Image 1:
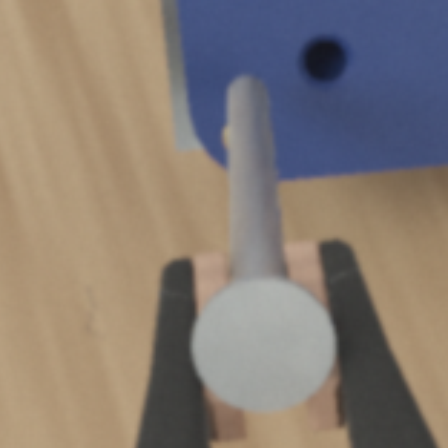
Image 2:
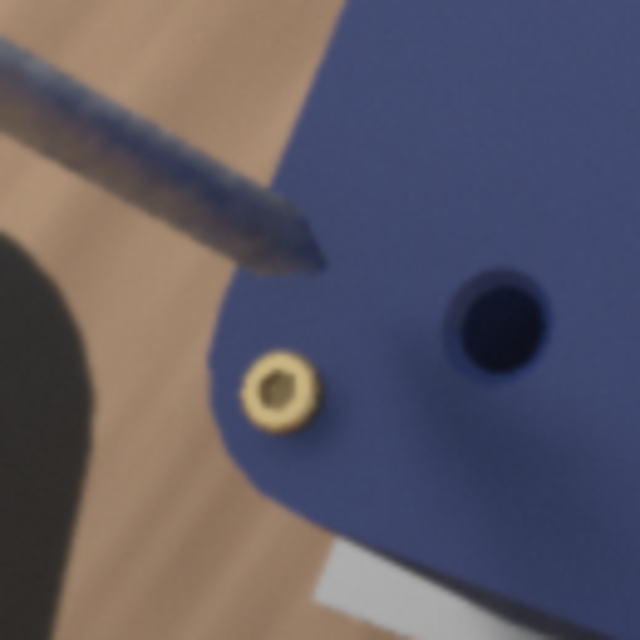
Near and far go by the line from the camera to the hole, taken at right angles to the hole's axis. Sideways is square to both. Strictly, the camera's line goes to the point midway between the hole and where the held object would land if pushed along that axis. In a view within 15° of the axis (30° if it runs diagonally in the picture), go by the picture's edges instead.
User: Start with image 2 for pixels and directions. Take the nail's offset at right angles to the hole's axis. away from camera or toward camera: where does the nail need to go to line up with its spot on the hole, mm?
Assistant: toward camera, 8.3 mm
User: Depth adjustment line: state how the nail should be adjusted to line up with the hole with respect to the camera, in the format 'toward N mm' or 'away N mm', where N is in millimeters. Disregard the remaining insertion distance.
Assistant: toward 8.3 mm
